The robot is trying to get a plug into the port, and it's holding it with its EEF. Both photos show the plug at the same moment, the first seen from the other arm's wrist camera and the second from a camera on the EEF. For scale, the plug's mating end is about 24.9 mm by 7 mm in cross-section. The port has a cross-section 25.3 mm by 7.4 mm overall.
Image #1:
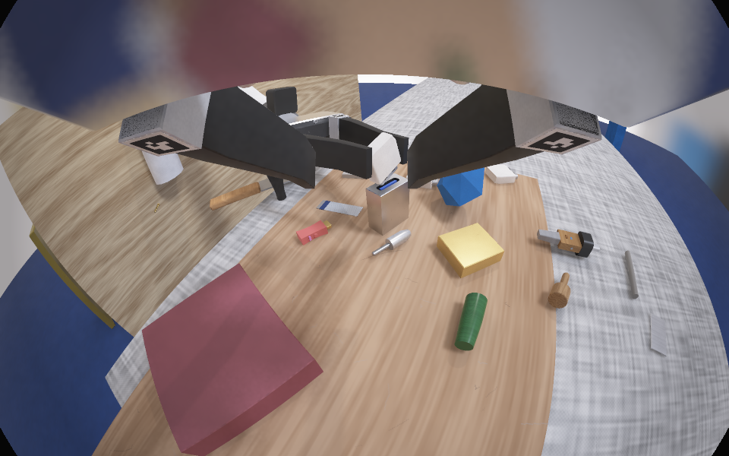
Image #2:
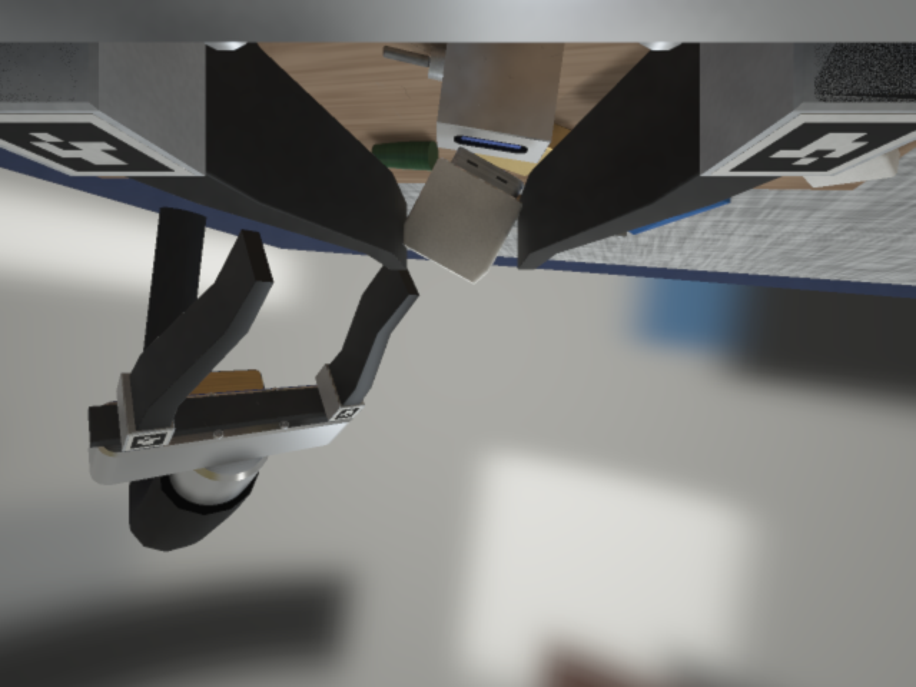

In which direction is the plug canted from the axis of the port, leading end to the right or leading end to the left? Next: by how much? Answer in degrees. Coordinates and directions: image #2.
21° right

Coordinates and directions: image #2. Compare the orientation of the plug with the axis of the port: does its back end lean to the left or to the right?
left

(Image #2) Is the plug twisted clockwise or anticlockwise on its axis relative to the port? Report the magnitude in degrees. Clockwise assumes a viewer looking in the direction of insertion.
4° anticlockwise

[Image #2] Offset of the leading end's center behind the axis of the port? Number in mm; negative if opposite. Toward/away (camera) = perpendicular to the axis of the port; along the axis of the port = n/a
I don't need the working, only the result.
-1.5

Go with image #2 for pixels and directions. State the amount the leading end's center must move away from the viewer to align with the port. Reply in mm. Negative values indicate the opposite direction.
1.5

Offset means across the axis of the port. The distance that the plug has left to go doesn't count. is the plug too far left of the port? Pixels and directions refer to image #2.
no

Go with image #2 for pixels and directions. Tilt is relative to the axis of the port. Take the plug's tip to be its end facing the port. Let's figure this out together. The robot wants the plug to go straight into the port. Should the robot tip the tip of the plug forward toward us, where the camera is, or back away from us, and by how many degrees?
Back away from us, 4 degrees.
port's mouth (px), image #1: (388, 183)
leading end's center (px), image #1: (387, 175)
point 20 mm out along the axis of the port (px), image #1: (387, 163)
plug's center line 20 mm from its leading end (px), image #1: (382, 159)
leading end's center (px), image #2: (491, 166)
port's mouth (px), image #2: (490, 144)
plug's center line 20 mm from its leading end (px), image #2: (462, 220)
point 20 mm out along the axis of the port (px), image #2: (482, 204)
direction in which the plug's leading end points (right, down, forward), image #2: [0.48, -0.87, -0.08]
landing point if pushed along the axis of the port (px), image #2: (494, 143)
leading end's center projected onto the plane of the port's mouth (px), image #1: (387, 182)
